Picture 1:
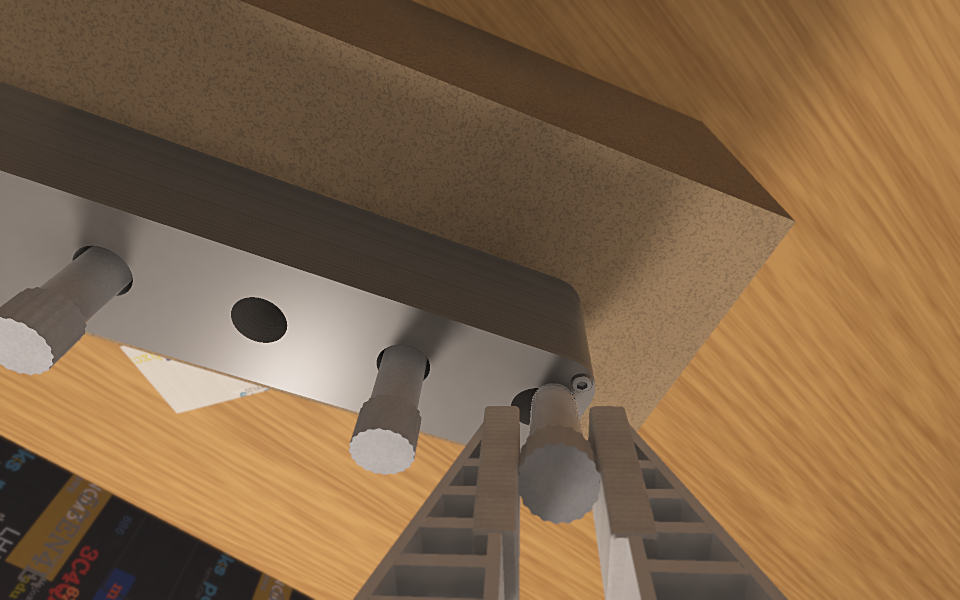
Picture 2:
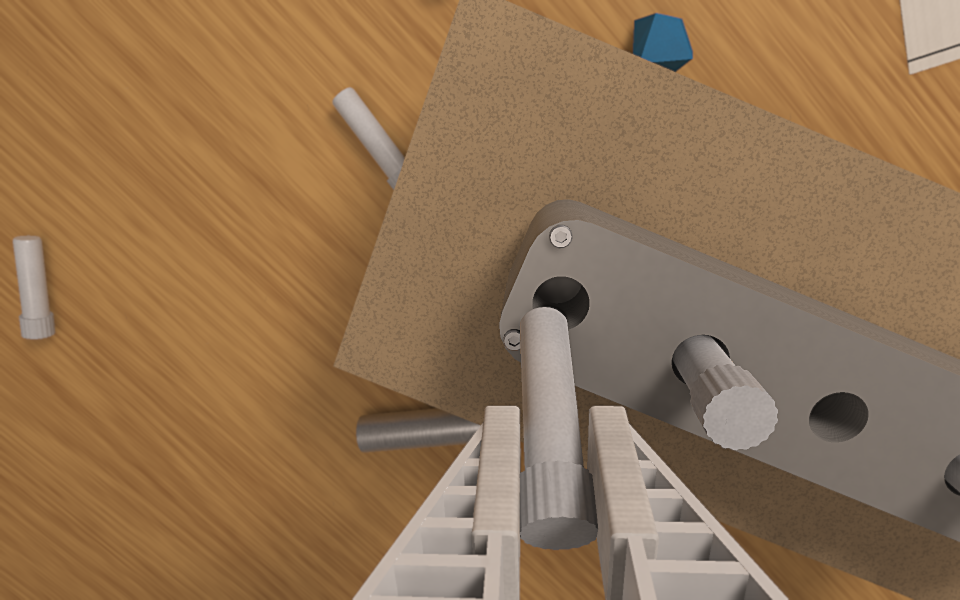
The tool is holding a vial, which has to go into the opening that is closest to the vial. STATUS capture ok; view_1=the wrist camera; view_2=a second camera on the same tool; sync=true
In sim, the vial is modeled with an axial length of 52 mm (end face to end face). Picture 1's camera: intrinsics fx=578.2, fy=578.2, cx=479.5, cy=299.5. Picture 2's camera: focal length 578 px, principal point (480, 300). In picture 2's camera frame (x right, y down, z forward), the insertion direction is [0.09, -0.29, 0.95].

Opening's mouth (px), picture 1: (536, 407)
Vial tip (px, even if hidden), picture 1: (553, 403)
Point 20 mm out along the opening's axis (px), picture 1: (539, 466)
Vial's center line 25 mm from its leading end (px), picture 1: (555, 434)
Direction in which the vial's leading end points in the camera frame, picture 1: [0.11, -0.09, 0.99]
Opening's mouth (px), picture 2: (560, 303)
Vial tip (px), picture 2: (543, 321)
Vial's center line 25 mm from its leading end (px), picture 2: (549, 408)
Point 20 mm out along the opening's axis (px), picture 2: (564, 332)
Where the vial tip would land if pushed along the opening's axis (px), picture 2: (543, 318)
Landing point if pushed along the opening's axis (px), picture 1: (553, 397)
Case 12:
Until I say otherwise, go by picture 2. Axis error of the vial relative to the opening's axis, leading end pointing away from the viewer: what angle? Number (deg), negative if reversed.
-28.5
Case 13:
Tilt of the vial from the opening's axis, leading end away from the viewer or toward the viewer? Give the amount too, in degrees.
28.5° toward
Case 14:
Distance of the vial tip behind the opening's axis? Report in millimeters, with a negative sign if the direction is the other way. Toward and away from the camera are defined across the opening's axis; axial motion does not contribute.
3.4
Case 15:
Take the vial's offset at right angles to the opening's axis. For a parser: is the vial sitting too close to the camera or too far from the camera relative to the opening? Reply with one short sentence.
It is too far from the camera.
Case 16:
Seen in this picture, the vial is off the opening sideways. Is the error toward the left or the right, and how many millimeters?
Toward the left, 4.6 mm
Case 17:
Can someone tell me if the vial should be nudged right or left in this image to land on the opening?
It should be nudged right.
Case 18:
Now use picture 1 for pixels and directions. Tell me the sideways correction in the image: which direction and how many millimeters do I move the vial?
Left, 4.5 mm
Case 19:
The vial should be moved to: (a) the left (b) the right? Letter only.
a
